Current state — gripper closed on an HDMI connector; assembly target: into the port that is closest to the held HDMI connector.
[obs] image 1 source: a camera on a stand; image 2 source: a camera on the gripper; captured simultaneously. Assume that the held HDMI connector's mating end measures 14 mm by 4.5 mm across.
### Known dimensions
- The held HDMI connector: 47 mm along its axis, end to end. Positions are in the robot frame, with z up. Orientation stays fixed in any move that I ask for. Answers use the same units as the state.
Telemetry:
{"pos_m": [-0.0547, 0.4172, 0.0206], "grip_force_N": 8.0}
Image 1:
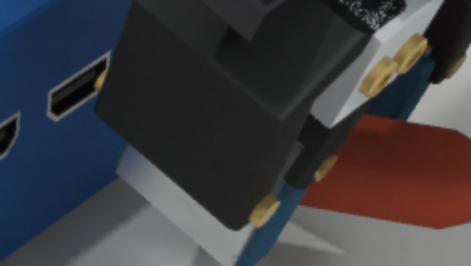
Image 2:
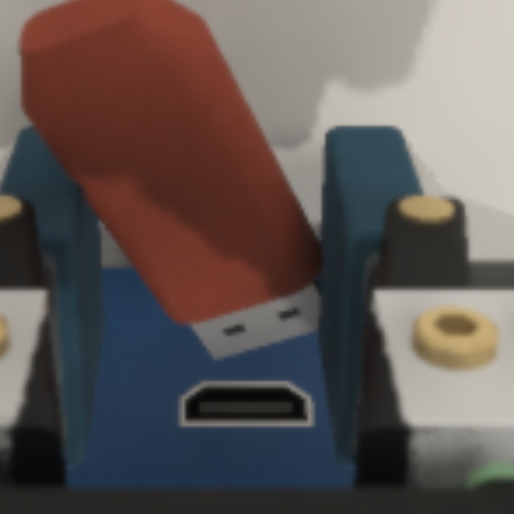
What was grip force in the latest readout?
8.0 N
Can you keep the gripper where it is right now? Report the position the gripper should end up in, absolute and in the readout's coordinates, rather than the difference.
[-0.0547, 0.4172, 0.0206]
